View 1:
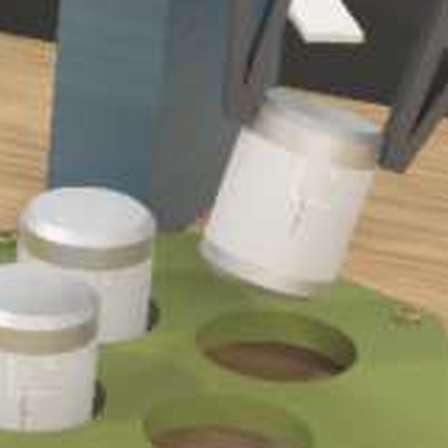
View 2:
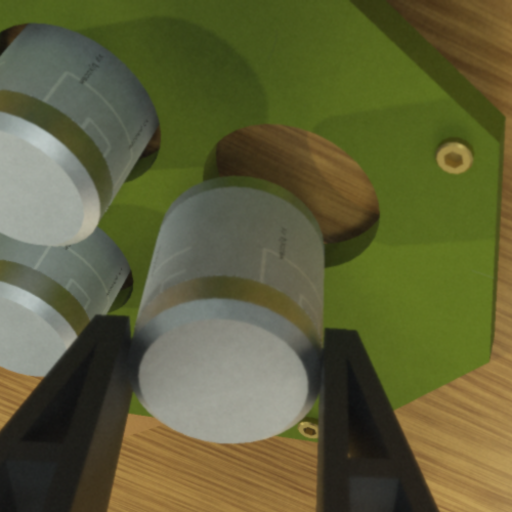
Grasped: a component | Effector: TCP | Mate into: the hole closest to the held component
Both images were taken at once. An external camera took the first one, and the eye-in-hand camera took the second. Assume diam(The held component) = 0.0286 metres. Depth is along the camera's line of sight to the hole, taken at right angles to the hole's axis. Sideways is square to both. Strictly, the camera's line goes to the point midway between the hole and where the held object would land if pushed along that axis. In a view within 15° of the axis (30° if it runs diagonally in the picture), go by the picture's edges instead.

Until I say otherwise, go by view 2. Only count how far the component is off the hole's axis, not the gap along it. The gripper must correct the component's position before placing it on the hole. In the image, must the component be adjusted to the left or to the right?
To the right

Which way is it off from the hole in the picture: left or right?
Left

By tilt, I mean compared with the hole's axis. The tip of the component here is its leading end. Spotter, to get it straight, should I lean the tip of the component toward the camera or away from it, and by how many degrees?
Toward the camera, 14°

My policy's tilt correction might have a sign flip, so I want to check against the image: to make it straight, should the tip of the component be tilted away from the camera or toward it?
The tip should be tilted toward the camera.

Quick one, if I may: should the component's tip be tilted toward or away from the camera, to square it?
Toward

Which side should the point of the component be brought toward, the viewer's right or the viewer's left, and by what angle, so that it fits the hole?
The viewer's right, 10°

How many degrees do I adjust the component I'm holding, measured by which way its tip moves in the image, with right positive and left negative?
10°

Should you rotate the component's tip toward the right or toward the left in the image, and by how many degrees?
Toward the right, 10°
